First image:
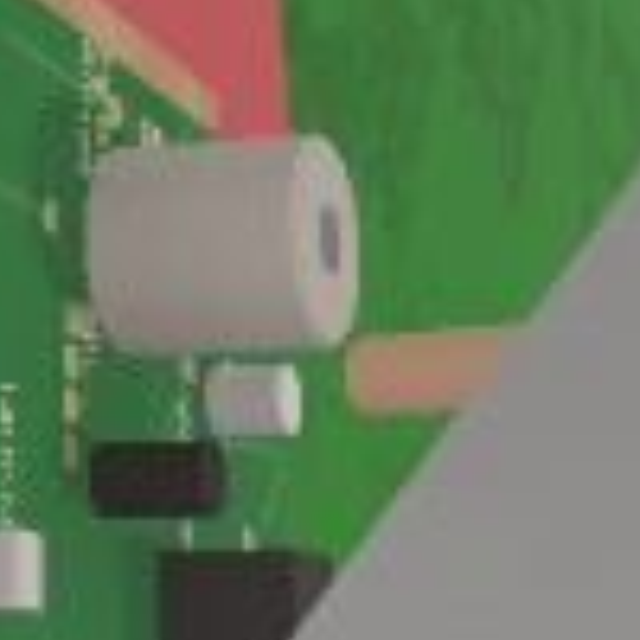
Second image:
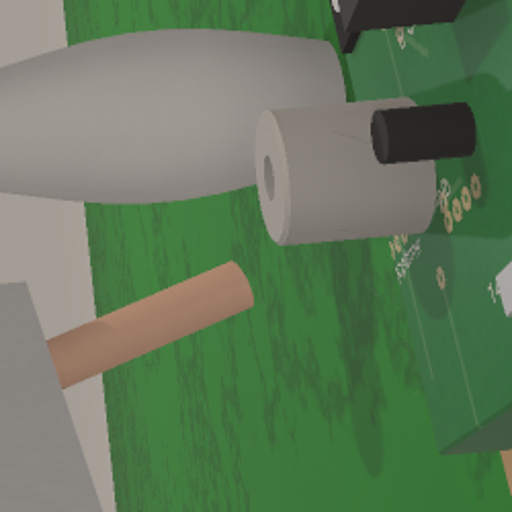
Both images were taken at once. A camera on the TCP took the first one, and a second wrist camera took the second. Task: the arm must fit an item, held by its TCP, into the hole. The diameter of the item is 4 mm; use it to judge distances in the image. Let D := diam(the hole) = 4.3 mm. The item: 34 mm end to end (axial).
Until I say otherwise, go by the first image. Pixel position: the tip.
(367, 376)
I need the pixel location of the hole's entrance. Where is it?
(330, 240)
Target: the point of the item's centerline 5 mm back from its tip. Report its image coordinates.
(447, 370)
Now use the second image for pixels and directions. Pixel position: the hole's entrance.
(269, 178)
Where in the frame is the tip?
(240, 284)
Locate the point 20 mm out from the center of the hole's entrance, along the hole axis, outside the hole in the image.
(55, 198)
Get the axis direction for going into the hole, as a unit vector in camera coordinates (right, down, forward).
[0.99, -0.09, -0.04]
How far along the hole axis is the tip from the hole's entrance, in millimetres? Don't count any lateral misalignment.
6.3 mm
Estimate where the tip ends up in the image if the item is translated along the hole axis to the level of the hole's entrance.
(318, 277)
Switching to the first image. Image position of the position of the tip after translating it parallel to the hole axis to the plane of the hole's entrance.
(254, 381)
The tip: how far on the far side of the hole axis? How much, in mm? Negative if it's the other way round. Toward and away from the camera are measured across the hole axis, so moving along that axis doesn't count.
-15.2
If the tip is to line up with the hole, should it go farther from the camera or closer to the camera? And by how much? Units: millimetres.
Farther, 15.2 mm
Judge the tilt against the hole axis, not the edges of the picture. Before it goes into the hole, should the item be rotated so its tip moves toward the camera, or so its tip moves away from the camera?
It should be rotated so its tip moves toward the camera.
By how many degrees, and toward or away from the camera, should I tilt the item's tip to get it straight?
19 degrees, toward the camera.
